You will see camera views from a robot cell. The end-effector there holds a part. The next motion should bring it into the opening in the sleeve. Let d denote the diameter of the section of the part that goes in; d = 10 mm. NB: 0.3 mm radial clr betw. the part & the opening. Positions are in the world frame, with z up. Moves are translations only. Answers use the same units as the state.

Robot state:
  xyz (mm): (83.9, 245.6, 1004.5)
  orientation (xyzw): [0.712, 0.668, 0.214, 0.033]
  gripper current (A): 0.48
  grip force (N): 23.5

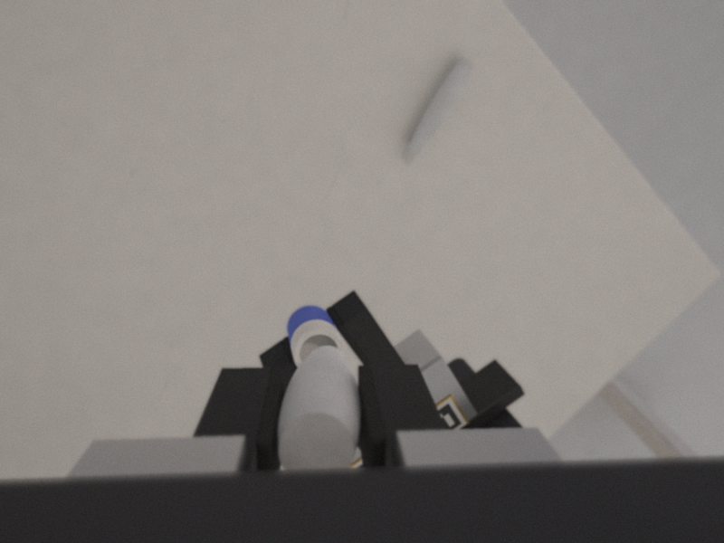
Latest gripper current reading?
0.48 A
